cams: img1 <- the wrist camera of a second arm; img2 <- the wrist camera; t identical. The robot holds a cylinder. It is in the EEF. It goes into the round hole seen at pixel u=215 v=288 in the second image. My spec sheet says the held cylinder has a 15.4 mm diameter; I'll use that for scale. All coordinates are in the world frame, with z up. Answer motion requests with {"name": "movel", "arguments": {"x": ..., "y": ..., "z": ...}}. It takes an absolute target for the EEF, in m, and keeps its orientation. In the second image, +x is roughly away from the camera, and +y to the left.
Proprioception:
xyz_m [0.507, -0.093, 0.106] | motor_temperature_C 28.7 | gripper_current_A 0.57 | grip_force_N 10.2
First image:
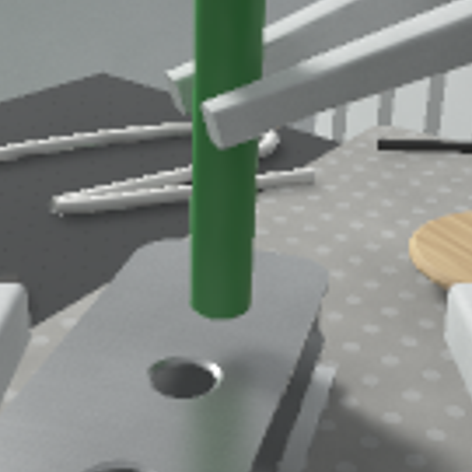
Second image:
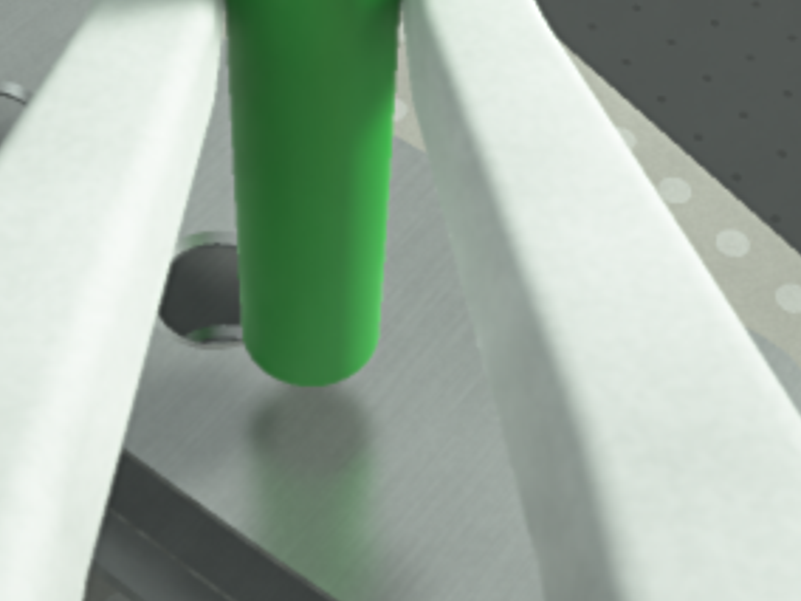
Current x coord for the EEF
0.507 m
